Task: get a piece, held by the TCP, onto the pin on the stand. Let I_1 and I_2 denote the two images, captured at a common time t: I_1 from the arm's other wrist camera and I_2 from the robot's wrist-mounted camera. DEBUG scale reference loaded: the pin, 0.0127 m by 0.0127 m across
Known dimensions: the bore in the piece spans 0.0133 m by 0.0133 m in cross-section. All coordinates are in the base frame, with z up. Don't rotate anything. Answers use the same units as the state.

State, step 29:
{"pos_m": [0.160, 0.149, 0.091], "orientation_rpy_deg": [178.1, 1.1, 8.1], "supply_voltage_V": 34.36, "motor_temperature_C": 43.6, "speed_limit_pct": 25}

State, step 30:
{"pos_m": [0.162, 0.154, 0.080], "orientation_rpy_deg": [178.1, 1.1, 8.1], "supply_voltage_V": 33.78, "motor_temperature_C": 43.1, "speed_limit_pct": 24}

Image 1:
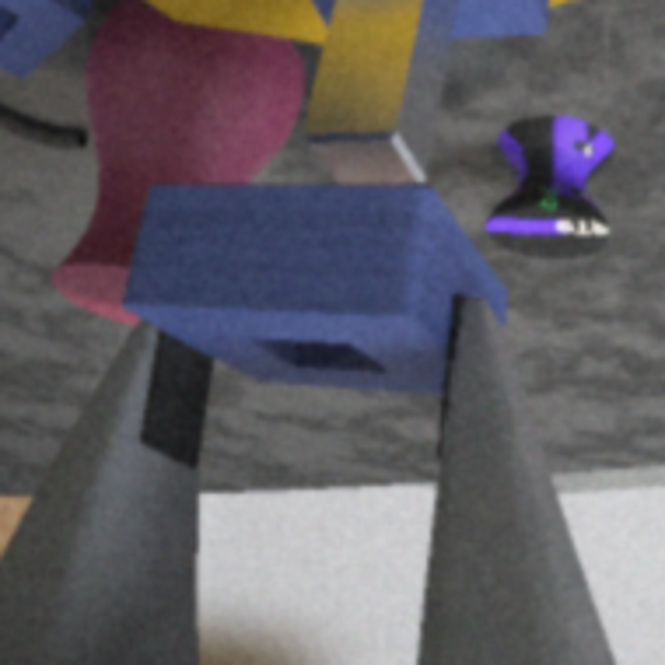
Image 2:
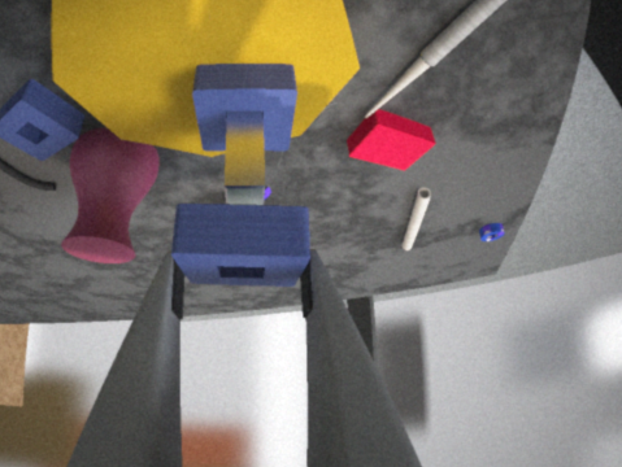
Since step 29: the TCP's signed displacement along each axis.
[0.002, 0.005, -0.011]
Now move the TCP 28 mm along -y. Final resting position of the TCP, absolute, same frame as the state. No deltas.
[0.162, 0.126, 0.080]
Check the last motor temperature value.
43.1 C
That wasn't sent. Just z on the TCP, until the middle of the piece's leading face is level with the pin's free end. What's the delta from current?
[0.000, 0.000, -0.012]
